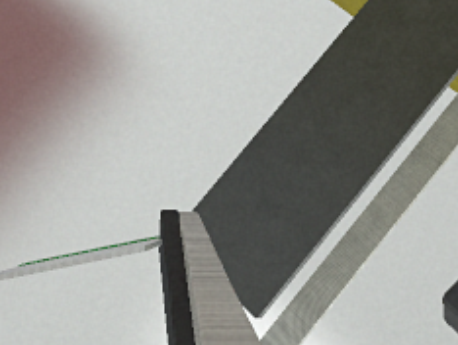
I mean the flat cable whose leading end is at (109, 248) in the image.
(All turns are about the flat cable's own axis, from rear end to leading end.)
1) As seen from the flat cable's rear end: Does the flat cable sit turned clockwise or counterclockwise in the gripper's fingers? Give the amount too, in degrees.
Counterclockwise, 11 deg
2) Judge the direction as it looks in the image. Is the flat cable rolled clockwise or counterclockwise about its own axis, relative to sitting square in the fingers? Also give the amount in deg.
Counterclockwise, 11 deg
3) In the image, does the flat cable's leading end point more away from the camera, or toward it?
Away
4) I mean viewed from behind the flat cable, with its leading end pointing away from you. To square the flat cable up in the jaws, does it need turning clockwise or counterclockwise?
Clockwise
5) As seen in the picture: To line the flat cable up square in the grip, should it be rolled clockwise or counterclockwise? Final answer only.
Clockwise
